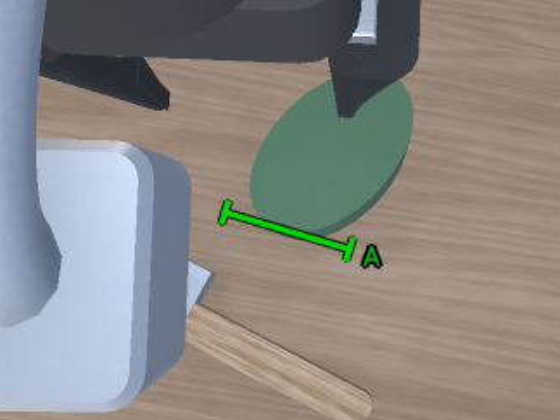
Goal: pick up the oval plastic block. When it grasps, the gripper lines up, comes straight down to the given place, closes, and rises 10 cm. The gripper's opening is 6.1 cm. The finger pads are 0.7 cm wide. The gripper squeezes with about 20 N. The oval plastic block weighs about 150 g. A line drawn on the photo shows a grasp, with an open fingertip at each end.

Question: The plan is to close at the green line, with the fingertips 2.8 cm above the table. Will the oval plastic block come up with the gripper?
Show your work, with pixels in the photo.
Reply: Open fingertips: (224, 212) and (349, 249)
Way in: clear.
The fingers overlap it by 1.2 cm from their tips.
They only catch its edge, so the first finger pushes it aside.
Answer: No
